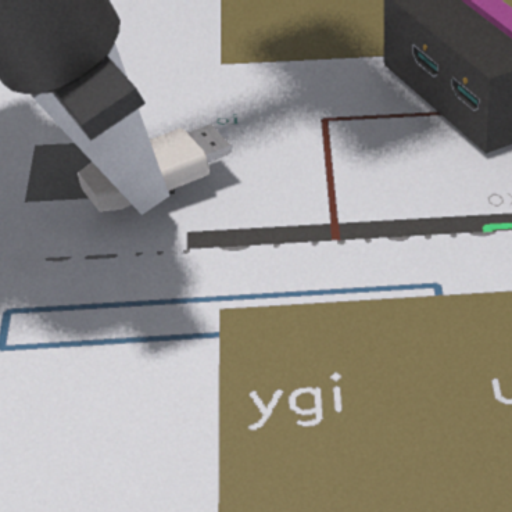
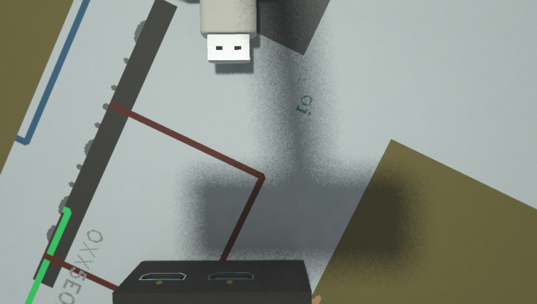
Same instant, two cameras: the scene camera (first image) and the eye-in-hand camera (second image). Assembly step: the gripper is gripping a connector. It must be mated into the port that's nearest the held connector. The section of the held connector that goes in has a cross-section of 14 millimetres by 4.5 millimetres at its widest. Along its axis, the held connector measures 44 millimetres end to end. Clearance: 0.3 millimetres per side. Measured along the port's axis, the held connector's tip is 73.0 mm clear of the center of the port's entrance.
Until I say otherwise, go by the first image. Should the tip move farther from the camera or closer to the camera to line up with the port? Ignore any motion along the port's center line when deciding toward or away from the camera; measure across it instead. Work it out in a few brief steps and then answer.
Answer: The first image: tip at (222, 140), port at (425, 62)
The second image: tip at (229, 62), port at (231, 275)
Let g be the gap along the axis, d the offset away from the first image's camera, and s the offset downward in the first image
s ≈ 3.5 mm
In the first image it looks 65.9 mm out along the axis: 0.89 g + 0.46 d = 65.9
In the second image it looks 0.6 mm across the axis (right is positive): 0.87 d - 0.49 s = 0.6
Solving: g = 72.7 mm, d = 2.7 mm
Answer: Closer

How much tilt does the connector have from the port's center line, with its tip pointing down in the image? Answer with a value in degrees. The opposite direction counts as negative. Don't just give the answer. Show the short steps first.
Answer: Tip at (222, 140)
30 mm back along its center line: (132, 175)
If it were straight, that would be at (131, 170)
The difference has a component of 5.1 px down in the image
At about 3.42 px/mm, that's 5.1 / 3.42 = 1.5 mm
Its tail end leans asin(1.5 / 30) = 3° that way, so its tip points up in the image
Answer: -3

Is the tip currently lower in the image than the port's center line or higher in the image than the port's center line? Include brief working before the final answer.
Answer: Tip at (222, 140), port at (425, 62)
Gap along the axis ≈ 73.0 mm
Pushed straight in, it lands at (425, 73)
Its miss has a component of 10.9 px down in the image
Scale that way ≈ 3.14 px/mm
Offset = 10.9 / 3.14 = 3.5 mm
Answer: Lower

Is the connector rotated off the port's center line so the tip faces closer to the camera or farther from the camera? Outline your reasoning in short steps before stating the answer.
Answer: If it were straight, the connector would be seen about 71° from end-on
It's seen about 73° from end-on
Its tail end leans 73 - 71 = 2° farther from the camera, so its tip points closer to the camera
Answer: Closer

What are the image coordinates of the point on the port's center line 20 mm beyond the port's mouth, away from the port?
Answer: (372, 79)

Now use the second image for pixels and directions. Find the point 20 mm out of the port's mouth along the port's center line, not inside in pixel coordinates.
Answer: (230, 218)

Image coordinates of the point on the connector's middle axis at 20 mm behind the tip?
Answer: (228, 3)

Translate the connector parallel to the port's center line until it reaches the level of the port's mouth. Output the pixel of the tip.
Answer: (232, 270)
